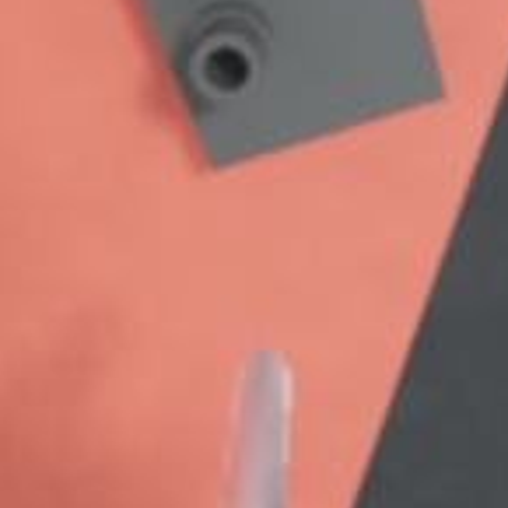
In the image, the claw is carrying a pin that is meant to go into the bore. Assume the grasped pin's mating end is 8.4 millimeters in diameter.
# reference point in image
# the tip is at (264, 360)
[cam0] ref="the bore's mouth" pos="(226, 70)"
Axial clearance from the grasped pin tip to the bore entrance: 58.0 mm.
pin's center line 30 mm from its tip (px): (254, 481)
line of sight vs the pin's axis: 33°
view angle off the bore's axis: 18°
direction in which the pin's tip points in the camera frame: [0.03, -0.43, 0.90]
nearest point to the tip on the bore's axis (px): (201, 189)
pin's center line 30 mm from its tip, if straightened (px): (258, 490)
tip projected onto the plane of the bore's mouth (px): (271, 206)

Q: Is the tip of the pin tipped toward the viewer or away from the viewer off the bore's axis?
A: away

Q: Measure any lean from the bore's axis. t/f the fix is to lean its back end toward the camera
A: false

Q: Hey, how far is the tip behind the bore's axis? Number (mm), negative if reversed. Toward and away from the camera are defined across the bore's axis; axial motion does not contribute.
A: 30.0

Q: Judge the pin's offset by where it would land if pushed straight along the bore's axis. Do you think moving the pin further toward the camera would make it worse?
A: No

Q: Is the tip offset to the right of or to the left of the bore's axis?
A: right

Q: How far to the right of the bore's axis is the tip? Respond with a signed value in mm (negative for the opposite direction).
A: 12.7
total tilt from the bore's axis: 3°
